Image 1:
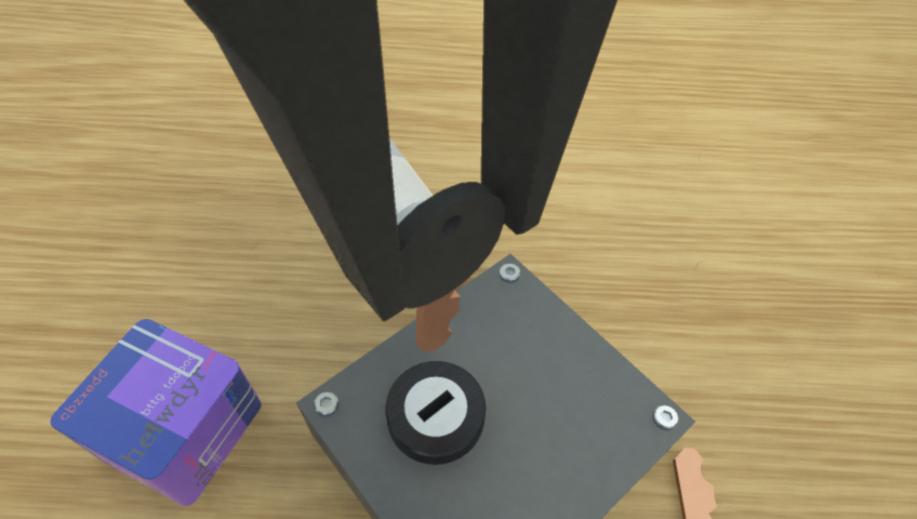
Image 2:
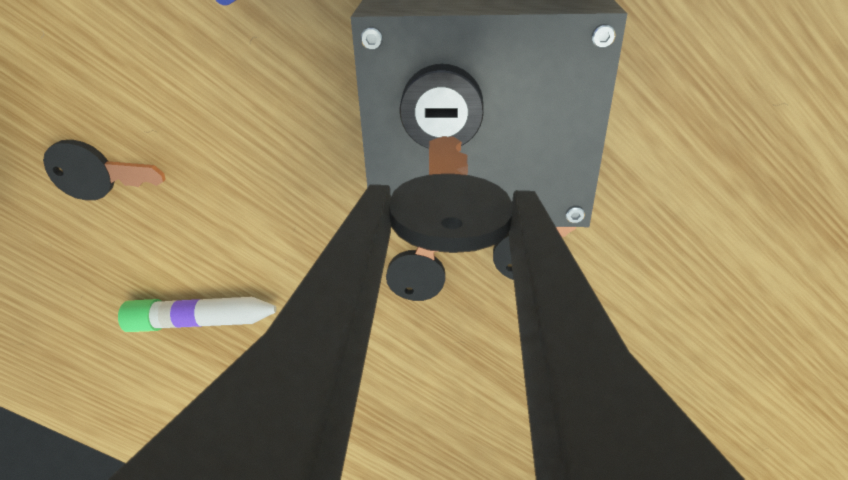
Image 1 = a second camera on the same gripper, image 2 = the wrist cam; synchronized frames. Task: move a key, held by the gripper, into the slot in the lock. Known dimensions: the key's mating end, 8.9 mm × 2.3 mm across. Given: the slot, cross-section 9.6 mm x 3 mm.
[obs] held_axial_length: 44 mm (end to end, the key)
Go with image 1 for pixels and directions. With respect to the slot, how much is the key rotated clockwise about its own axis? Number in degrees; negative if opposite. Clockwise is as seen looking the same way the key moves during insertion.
+2.1
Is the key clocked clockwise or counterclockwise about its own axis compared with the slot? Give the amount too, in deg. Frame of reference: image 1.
Clockwise, 2.1°
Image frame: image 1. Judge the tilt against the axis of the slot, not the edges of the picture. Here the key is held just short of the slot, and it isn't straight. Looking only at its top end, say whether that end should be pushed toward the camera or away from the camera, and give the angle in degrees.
Toward the camera, 1.6°
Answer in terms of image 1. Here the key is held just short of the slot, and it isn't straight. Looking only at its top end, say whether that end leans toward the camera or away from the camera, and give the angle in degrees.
Away from the camera, 1.6°
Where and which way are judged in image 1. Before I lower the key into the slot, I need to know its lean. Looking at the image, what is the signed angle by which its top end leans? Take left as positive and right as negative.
-2.1°
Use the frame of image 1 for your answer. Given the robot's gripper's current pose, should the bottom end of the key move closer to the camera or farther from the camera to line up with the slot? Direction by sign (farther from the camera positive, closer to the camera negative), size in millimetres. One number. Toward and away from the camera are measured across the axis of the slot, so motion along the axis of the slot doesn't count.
-4
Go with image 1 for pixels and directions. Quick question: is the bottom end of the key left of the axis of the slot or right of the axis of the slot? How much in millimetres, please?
0 mm
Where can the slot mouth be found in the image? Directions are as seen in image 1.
(435, 405)
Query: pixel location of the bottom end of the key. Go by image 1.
(436, 343)
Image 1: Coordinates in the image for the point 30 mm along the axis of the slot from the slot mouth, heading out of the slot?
(435, 346)
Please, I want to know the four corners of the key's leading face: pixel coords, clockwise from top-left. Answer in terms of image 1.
(427, 343), (438, 336), (444, 344), (434, 351)
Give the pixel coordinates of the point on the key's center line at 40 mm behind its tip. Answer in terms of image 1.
(445, 215)
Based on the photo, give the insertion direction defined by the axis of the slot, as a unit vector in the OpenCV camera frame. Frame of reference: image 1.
[-0.03, 0.58, 0.81]
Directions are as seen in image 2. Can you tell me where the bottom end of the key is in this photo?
(447, 140)
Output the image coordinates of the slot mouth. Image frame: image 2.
(441, 112)
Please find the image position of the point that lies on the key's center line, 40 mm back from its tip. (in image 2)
(451, 232)
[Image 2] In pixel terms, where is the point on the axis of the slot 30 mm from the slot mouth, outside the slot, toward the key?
(436, 161)
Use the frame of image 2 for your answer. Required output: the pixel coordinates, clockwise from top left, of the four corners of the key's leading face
(442, 136), (453, 136), (452, 144), (441, 144)
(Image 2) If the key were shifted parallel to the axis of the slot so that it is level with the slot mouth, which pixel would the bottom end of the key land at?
(449, 103)
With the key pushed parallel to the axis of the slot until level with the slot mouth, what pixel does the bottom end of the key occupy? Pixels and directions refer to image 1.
(436, 391)
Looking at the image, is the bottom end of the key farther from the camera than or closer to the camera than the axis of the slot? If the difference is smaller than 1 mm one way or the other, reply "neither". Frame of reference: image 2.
Closer
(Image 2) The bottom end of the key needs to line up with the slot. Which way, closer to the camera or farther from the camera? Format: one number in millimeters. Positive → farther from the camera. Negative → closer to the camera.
+3
